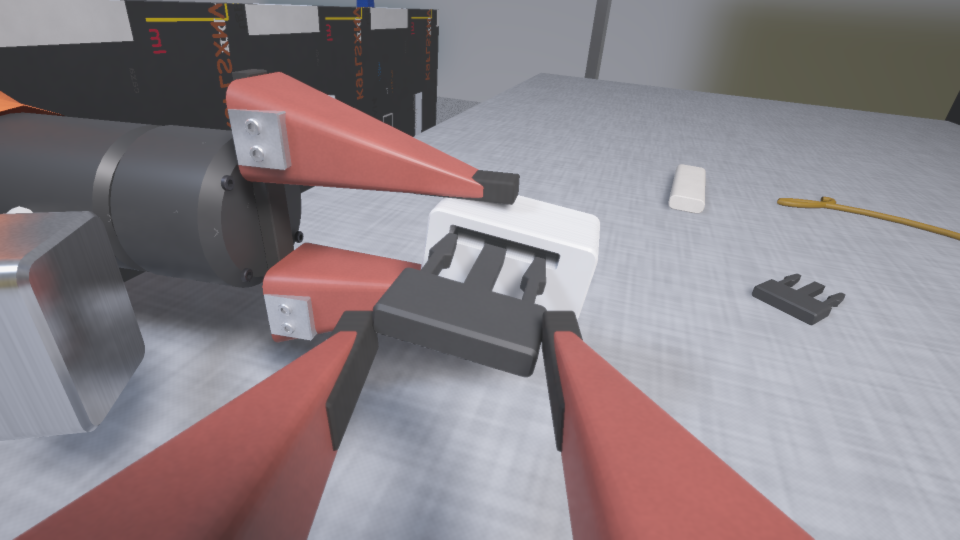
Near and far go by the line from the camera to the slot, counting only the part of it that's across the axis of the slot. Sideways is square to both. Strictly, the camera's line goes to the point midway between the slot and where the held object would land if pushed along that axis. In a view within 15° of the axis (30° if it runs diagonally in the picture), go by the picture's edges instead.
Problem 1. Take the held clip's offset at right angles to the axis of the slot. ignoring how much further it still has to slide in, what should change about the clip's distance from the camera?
make it closer
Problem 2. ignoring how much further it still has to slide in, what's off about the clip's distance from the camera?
it's too far
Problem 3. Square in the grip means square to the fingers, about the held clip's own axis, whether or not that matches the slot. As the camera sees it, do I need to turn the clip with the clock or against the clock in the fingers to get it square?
against
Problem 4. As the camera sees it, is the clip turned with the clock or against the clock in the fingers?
with
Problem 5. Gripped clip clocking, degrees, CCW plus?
-12°
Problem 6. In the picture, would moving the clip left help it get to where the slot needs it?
No
